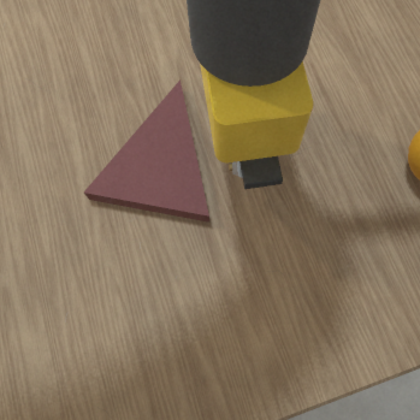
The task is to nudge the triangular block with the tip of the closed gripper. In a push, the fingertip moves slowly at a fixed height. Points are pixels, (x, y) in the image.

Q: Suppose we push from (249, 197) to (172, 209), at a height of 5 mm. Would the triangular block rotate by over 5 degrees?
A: Yes.
